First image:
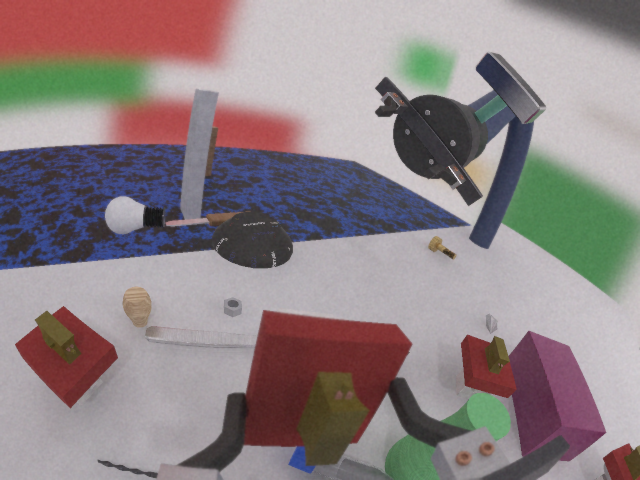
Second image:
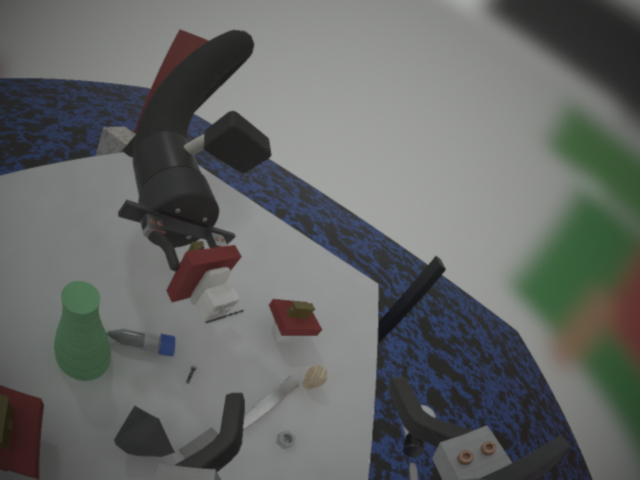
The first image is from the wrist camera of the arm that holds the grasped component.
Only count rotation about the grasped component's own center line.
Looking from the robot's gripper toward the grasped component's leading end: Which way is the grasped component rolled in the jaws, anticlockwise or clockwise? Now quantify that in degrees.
16.8° clockwise
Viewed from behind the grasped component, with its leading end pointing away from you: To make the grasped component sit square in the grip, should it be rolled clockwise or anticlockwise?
Anticlockwise
